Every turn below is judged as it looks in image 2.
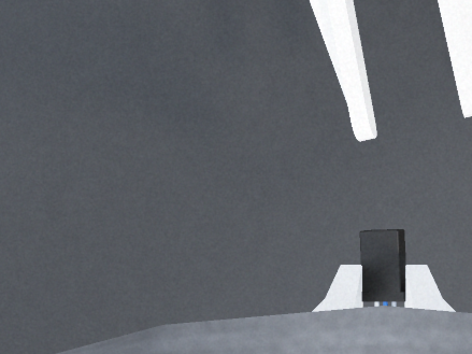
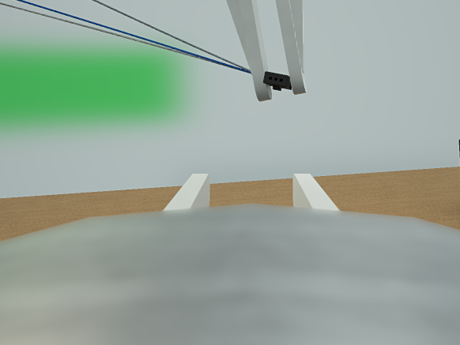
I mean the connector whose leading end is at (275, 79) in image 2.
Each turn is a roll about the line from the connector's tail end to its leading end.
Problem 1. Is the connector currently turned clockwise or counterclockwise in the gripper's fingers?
clockwise
